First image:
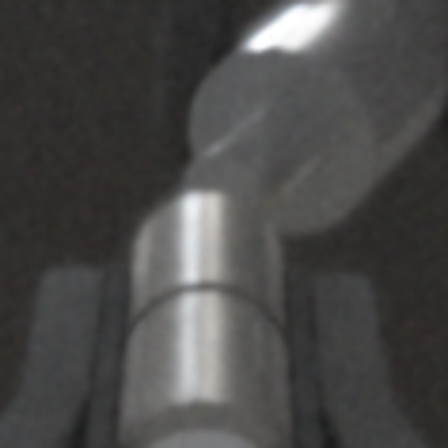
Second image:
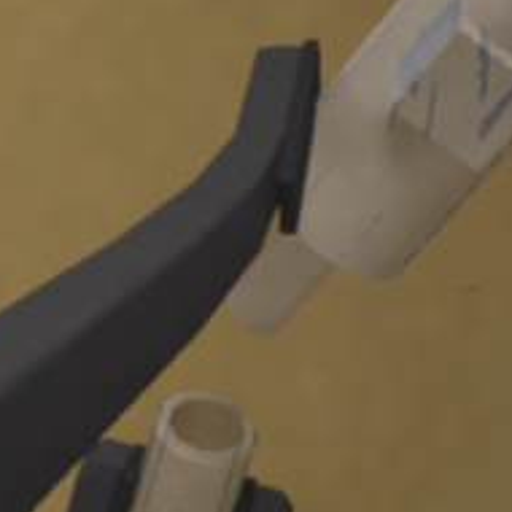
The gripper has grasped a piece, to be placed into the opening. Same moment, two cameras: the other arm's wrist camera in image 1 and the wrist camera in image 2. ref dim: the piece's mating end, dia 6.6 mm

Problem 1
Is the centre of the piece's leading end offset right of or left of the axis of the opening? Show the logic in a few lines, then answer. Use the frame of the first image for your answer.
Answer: Tip at (222, 194), opening at (208, 259)
Gap along the axis ≈ 13.7 mm
Pushed straight in, it lands at (222, 270)
Its miss has a component of 14.8 px right
Scale that way ≈ 14.26 px/mm
Offset = 14.8 / 14.26 = 1.0 mm
Final answer: right
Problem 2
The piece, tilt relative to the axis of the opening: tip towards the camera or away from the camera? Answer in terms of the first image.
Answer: towards
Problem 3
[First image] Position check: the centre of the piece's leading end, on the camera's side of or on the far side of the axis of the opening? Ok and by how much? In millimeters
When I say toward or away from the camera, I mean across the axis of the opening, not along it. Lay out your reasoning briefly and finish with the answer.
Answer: The first image: tip at (222, 194), opening at (208, 259)
The second image: tip at (252, 310), opening at (207, 424)
Let g be the gap along the axis, d the offset away from the first image's camera, and s the offset to the right in the first image
s ≈ 1.0 mm
In the first image it looks 4.9 mm out along the axis: 0.42 g - 0.91 d + 0.01 s = 4.9
In the second image it looks 11.0 mm out along the axis: 0.77 g + 0.64 d - 0.02 s = 11.0
Solving: g = 13.6 mm, d = 0.9 mm
Final answer: far side, 0.9 mm
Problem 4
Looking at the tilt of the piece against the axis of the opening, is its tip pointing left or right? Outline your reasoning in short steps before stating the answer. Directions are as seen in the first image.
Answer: Tip at (222, 194)
30 mm back along its center line: (342, 85)
If it were straight, that would be at (223, 64)
The difference has a component of 118.5 px right
At about 11.1 px/mm, that's 118.5 / 11.1 = 10.7 mm
Its back end leans asin(10.7 / 30) = 21° that way, so its tip points left
Final answer: left
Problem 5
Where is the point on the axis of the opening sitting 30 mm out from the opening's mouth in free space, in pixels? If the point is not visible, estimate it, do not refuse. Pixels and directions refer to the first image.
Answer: (210, 108)
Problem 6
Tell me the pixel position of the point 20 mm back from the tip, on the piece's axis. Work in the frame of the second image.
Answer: (377, 164)
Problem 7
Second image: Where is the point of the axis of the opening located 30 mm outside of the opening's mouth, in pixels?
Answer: (283, 168)
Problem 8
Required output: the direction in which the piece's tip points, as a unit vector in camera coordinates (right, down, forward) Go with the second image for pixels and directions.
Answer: [-0.61, 0.75, 0.27]
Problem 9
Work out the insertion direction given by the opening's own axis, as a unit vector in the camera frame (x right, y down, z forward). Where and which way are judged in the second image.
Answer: [-0.28, 0.90, 0.33]
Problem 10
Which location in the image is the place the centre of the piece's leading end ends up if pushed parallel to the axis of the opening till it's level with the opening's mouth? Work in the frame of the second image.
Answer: (219, 422)
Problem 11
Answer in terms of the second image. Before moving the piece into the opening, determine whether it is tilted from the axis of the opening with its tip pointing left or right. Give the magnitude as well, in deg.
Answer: left, 21 degrees
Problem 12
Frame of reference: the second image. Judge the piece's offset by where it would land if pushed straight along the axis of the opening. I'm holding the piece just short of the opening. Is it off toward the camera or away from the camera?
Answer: It's off away from the camera.
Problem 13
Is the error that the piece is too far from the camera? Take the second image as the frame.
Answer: Yes
